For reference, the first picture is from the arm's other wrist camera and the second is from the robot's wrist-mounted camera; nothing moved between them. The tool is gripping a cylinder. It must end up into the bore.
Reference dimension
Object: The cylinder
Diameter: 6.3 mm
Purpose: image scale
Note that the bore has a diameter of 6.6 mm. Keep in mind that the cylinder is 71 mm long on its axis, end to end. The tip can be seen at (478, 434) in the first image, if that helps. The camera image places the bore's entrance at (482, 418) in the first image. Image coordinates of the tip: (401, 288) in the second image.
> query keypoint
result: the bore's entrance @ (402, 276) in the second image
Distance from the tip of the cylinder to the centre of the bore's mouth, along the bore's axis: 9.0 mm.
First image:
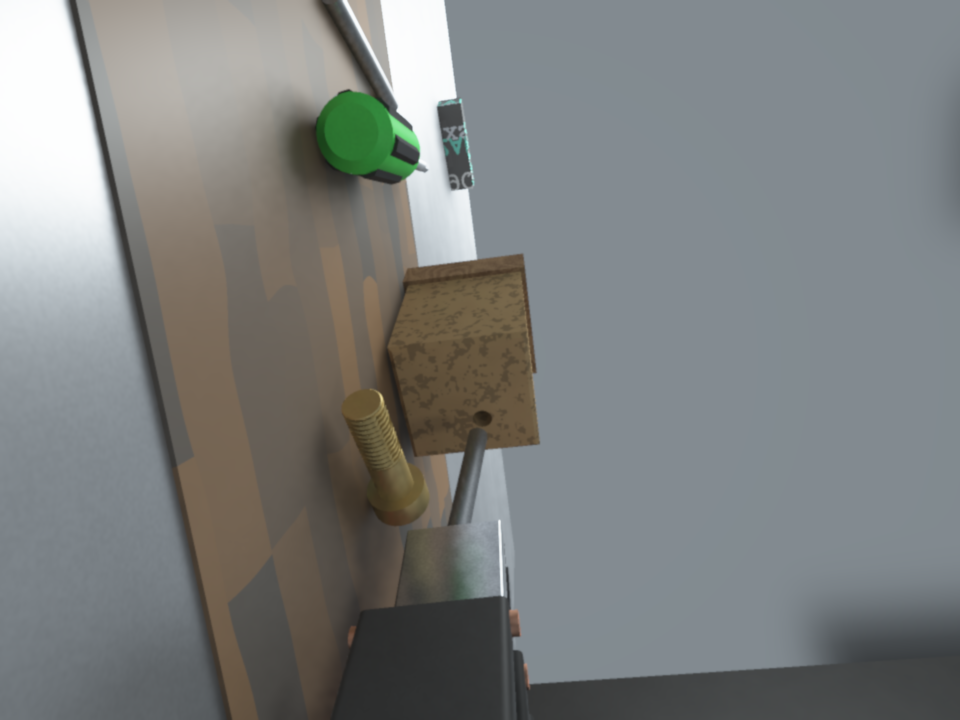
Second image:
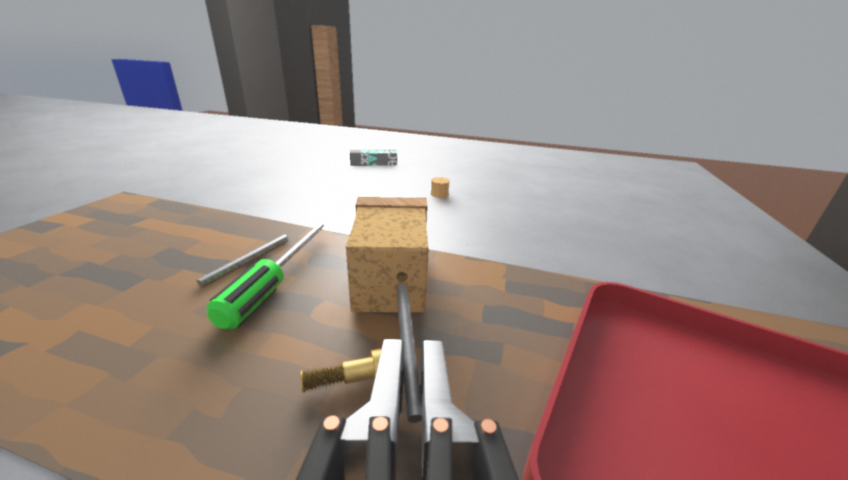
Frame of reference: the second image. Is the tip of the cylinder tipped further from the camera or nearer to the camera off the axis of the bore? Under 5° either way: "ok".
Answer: Nearer
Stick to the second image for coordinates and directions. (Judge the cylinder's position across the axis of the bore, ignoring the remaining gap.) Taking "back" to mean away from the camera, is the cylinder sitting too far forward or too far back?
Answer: too far back
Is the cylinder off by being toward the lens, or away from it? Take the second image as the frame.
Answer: Away from the lens, 1 mm.
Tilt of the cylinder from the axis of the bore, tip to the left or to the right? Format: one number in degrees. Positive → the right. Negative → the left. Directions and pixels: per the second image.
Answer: -5
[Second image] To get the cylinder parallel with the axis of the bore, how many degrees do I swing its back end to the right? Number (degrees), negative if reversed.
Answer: -5
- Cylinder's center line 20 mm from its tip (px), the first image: (468, 480)
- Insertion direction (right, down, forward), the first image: [0.02, -0.49, 0.87]
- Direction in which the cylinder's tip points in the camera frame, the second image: [-0.12, -0.59, 0.80]
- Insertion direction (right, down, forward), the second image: [-0.04, -0.48, 0.88]
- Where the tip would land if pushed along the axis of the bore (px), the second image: (402, 278)
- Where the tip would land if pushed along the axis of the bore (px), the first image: (478, 419)
